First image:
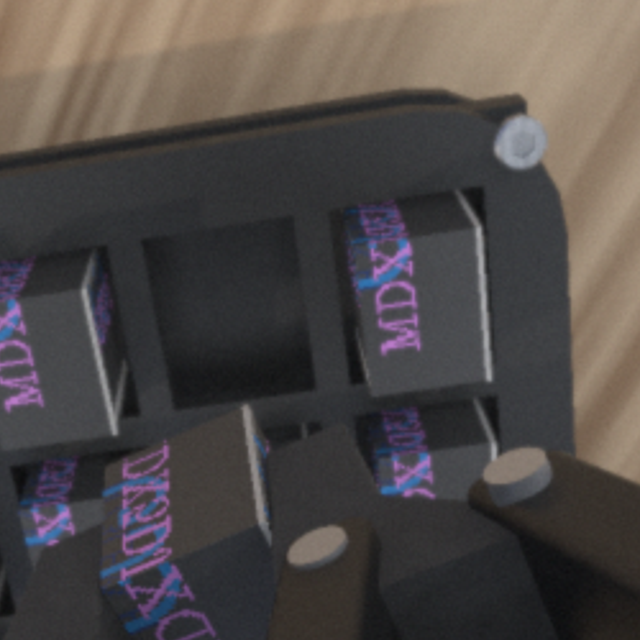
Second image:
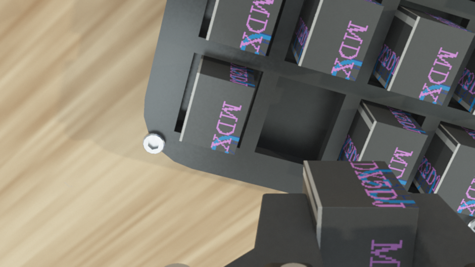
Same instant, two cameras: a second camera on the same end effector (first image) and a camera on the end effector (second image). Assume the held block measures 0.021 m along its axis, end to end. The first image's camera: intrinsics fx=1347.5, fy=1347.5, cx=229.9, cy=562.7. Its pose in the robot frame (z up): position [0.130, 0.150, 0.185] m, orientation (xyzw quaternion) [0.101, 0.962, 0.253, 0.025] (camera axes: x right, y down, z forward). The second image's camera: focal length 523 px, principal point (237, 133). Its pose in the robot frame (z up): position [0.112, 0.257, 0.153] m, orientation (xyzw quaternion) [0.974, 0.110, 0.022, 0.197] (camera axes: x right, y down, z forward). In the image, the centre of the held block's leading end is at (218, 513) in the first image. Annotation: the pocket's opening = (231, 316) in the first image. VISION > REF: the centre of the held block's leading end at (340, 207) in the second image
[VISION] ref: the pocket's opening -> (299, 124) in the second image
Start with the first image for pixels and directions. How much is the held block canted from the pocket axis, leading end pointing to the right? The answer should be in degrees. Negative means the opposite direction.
-3
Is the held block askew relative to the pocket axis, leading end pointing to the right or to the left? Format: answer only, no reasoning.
left
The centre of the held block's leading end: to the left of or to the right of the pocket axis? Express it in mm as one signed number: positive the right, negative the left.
-1.4
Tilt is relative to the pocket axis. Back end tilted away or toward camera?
away
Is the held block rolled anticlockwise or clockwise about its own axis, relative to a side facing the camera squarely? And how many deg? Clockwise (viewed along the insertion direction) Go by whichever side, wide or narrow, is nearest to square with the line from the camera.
anticlockwise, 20°
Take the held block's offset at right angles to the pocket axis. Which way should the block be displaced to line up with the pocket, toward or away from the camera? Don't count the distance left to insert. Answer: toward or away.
toward
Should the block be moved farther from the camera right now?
No
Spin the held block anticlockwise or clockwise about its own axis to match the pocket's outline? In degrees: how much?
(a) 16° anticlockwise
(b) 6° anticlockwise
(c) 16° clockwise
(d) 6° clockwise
c
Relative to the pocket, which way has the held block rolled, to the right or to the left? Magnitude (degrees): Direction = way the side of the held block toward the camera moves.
left, 16°
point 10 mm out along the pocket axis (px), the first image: (231, 343)
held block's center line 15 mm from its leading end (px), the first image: (227, 600)
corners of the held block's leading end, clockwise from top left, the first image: (105, 466), (248, 404), (326, 556), (192, 611)
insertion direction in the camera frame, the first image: [0.00, -0.49, 0.87]
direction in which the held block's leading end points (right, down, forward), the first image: [-0.06, -0.56, 0.83]
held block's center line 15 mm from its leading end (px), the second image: (356, 246)
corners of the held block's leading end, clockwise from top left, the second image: (303, 160), (384, 160), (376, 252), (299, 252)
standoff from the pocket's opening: 49.8 mm
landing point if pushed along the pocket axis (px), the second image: (308, 116)
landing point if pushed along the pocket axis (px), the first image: (220, 340)
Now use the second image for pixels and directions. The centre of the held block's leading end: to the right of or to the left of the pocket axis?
right
